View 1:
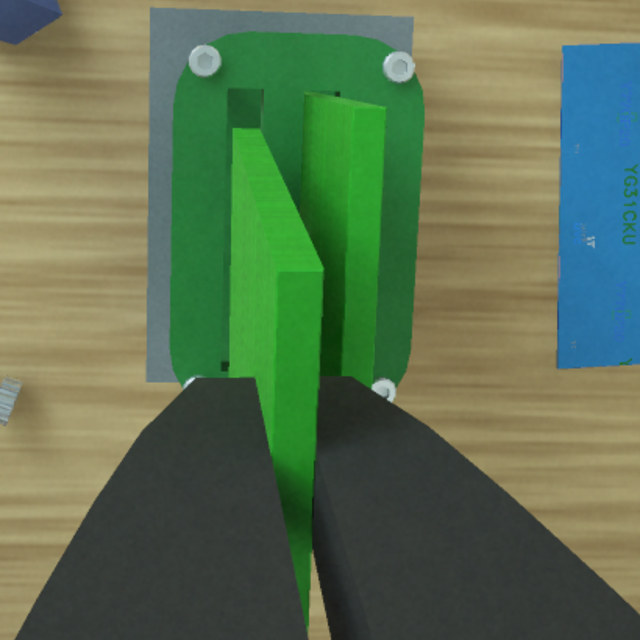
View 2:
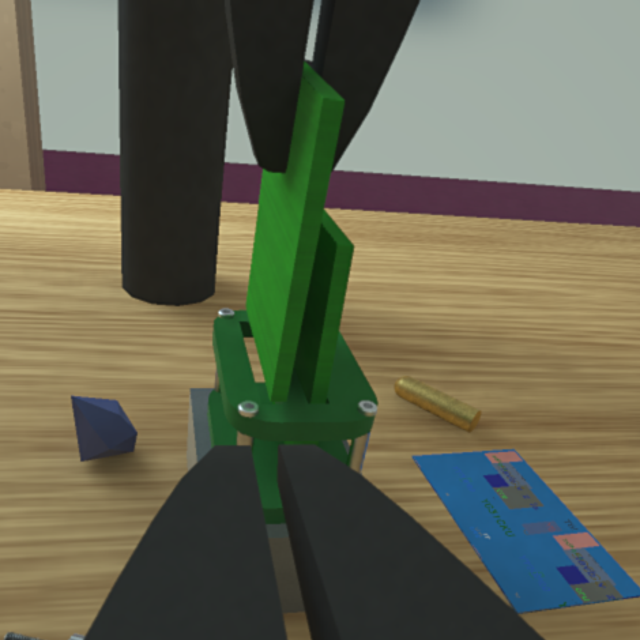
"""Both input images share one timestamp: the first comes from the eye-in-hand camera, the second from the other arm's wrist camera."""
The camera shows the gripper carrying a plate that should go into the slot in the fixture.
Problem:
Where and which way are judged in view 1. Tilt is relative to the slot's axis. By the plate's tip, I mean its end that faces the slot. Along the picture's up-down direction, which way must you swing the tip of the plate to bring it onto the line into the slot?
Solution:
Downward

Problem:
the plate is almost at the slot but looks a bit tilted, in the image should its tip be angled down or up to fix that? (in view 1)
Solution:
its tip should be angled down.

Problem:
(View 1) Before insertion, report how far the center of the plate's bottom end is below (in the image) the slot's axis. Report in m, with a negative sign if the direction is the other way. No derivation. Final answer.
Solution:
0.005

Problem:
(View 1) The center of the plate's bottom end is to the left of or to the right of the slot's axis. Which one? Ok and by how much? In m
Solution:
0.000 m

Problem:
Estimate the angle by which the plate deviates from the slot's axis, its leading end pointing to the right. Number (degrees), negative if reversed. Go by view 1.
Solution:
0
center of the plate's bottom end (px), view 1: [243, 269]
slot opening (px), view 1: [241, 233]
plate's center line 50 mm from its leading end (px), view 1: [267, 385]
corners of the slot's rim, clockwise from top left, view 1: [227, 87], [264, 88], [255, 372], [220, 371]
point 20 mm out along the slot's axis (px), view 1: [248, 253]
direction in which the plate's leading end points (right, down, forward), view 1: [-0.08, -0.28, 0.96]
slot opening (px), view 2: [258, 358]
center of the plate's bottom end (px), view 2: [263, 349]
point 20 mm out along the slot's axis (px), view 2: [265, 301]
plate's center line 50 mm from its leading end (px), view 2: [287, 194]
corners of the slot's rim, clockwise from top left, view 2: [239, 321], [257, 321], [283, 404], [261, 404]
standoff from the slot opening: 0.006 m
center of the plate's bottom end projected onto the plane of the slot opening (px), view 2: [261, 366]
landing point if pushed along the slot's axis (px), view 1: [241, 262]

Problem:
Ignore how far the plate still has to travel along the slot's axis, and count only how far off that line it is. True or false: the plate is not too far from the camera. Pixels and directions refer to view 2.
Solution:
True

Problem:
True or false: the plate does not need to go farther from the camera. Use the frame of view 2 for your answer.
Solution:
False
